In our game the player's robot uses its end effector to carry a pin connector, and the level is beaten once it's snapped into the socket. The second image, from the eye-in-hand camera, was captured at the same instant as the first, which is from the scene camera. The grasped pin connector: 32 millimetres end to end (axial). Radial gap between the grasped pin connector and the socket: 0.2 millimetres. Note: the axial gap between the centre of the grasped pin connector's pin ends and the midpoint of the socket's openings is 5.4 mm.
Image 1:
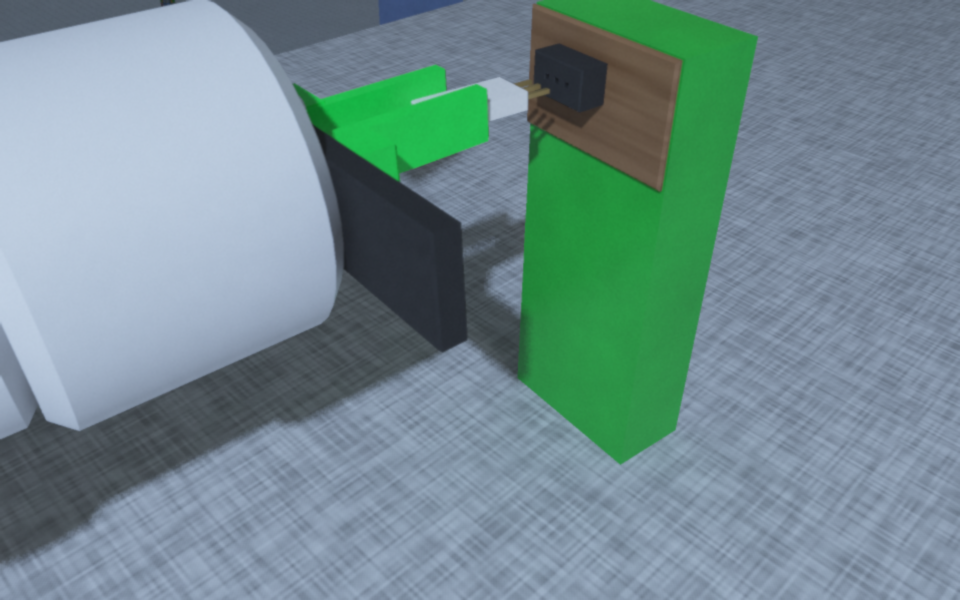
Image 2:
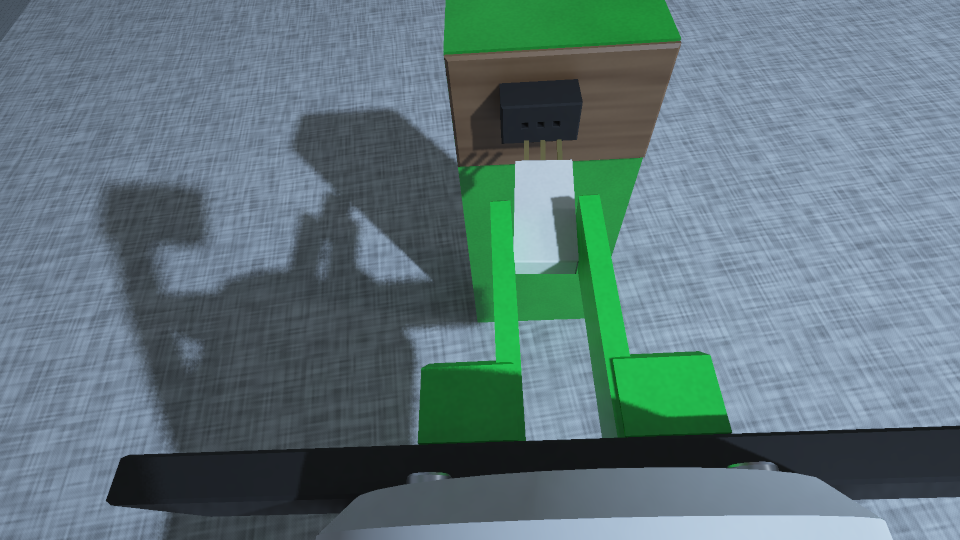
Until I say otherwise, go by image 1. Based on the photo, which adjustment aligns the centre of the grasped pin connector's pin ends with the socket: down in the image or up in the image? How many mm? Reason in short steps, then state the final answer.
Leading end at (539, 86), socket at (556, 81)
Gap along the axis ≈ 5.4 mm
Pushed straight in, it lands at (556, 81)
Its miss has a component of 0.0 px down in the image
Scale that way ≈ 4.2 px/mm
Offset = 0.0 / 4.2 = 0.0 mm
Answer: 0.0 mm

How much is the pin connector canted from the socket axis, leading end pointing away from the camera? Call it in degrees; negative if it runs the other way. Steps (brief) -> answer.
If it were straight, the pin connector would be seen about 52° from end-on
It's seen about 56° from end-on
Its tail end leans 56 - 52 = 4° away from the camera, so its leading end points toward the camera
Answer: -4
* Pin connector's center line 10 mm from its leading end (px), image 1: (505, 95)
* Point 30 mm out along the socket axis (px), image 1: (456, 110)
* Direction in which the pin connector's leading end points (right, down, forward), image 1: [0.84, -0.34, 0.43]
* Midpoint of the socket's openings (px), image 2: (540, 125)
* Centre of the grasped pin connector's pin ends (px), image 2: (542, 141)
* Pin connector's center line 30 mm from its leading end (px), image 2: (545, 258)
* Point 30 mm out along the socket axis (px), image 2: (554, 232)
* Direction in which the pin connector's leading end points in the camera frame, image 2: [0.05, -0.85, 0.52]
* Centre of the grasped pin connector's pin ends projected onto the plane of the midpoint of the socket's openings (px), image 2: (540, 125)
